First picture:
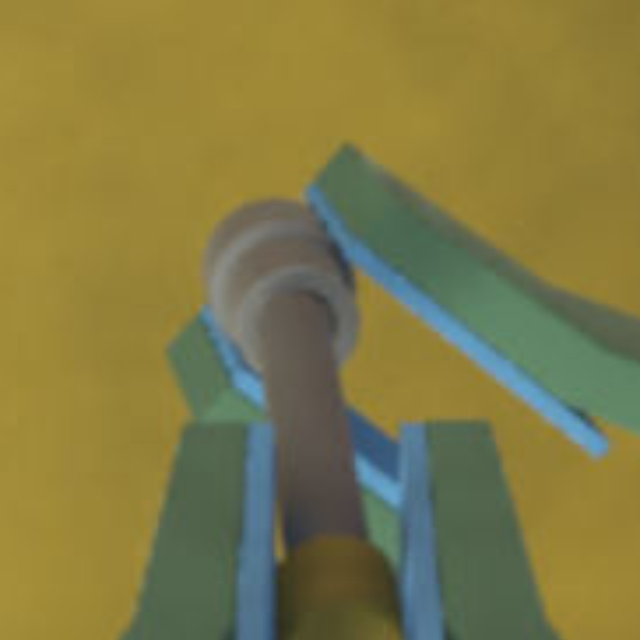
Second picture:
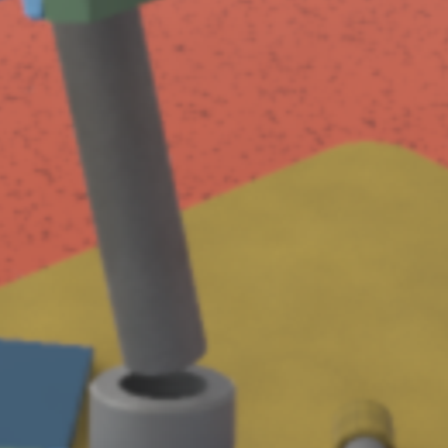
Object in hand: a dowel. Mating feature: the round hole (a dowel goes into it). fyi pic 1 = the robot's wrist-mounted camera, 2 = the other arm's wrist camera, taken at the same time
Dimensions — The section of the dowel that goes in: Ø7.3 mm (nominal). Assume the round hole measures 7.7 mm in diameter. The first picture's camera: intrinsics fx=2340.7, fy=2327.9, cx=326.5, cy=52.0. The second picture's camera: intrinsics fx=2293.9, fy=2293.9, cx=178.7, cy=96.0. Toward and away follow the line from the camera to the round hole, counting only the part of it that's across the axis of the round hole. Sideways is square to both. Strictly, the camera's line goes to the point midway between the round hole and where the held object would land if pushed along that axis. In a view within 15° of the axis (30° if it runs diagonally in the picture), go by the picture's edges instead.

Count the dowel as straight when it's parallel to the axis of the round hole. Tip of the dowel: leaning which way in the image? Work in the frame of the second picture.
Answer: Right
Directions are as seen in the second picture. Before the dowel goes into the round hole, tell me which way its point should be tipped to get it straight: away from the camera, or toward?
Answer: Toward
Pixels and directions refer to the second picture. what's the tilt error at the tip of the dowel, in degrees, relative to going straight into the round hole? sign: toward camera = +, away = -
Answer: -7°
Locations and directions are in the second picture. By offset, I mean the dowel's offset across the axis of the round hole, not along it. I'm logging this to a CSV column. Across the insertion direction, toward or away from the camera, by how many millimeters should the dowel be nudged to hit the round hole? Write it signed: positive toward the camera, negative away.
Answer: 1.4
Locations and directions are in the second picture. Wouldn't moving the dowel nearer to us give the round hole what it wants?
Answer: Yes
